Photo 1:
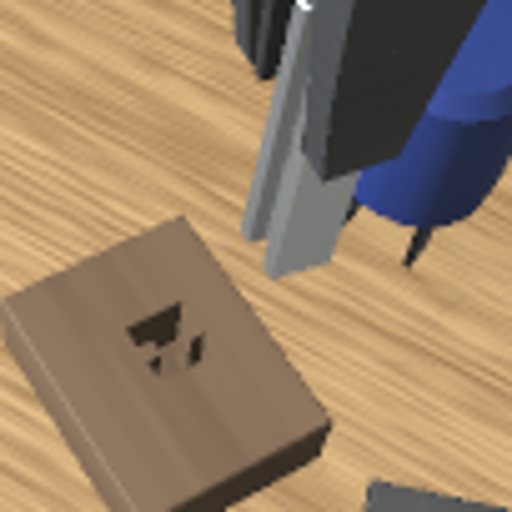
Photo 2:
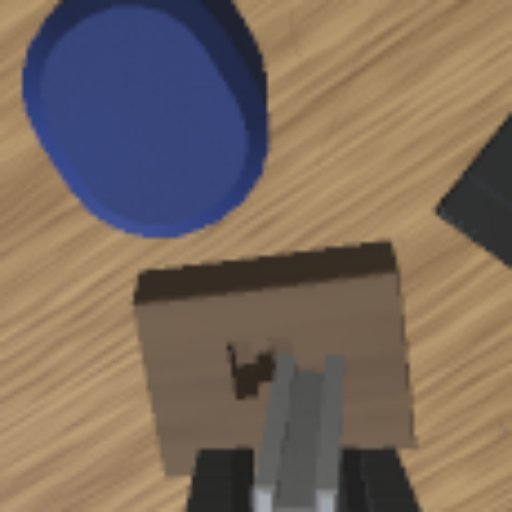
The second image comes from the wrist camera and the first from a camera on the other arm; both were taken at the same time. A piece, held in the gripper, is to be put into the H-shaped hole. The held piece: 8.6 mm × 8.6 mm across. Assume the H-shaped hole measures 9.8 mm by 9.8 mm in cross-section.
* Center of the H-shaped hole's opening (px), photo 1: (171, 340)
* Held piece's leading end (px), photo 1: (284, 248)
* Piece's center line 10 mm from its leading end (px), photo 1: (299, 195)
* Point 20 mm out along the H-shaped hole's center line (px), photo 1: (182, 264)
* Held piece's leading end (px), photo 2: (310, 384)
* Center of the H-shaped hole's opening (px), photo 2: (263, 367)
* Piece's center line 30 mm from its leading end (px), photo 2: (298, 489)
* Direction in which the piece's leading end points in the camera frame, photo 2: [0.09, -0.15, 0.98]
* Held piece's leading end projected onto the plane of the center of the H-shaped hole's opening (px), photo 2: (302, 302)
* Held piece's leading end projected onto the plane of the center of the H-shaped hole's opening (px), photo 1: (258, 349)
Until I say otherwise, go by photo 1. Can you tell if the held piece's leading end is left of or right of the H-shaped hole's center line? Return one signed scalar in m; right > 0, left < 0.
0.0124
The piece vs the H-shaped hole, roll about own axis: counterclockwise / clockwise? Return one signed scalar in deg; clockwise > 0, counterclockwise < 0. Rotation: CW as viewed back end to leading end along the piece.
8
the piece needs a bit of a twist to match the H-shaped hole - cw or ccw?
ccw
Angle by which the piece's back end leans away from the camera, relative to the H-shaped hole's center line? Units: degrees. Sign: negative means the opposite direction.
7
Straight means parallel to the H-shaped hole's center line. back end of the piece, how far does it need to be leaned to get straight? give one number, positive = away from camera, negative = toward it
-7°
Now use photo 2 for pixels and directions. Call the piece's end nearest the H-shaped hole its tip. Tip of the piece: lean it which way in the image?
Left
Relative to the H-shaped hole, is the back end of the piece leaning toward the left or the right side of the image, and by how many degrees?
Toward the left side, 5 degrees
